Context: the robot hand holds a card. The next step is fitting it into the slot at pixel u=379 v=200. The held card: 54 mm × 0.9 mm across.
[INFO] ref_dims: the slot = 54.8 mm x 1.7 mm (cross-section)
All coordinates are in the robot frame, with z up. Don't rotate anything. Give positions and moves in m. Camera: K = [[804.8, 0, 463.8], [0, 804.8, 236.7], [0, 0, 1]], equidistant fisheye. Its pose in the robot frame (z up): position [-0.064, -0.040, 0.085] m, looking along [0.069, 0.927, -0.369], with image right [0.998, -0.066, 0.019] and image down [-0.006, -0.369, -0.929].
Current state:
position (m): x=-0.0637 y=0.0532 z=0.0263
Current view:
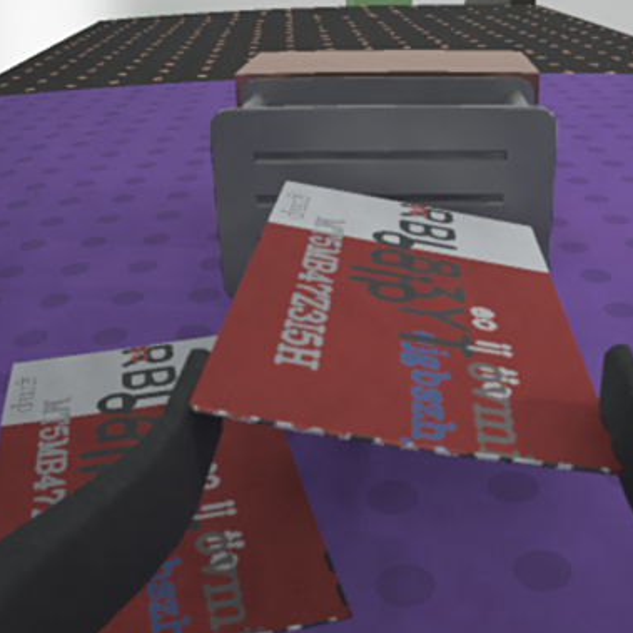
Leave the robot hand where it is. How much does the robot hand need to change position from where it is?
x=0.0000 y=0.0000 z=0.0000
